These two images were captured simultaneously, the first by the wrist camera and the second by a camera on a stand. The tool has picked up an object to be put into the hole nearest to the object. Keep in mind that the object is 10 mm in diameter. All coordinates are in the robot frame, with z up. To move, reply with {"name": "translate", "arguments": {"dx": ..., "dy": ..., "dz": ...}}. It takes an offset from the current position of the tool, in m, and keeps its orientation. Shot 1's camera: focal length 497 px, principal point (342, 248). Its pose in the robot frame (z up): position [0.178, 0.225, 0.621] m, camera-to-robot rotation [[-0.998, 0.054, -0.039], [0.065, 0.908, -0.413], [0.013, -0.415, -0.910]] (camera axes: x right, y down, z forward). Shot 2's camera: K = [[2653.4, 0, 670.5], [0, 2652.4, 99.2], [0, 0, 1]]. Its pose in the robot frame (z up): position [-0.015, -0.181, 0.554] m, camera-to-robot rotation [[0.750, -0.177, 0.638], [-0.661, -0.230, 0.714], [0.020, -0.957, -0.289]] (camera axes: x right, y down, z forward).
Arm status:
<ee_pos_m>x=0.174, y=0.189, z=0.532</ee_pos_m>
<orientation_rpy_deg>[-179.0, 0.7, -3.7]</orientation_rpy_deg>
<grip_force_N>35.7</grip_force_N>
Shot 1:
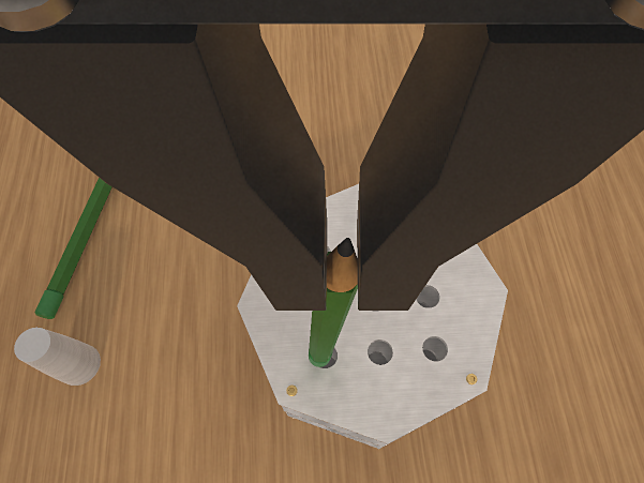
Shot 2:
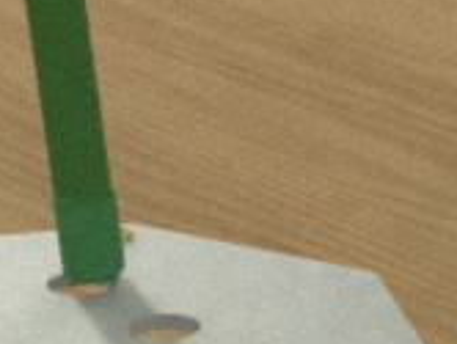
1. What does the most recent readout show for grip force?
35.7 N
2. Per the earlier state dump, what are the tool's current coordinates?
x=0.174, y=0.189, z=0.532
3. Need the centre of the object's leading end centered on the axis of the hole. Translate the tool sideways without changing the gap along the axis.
{"name": "translate", "arguments": {"dx": -0.002, "dy": 0.000, "dz": 0.000}}
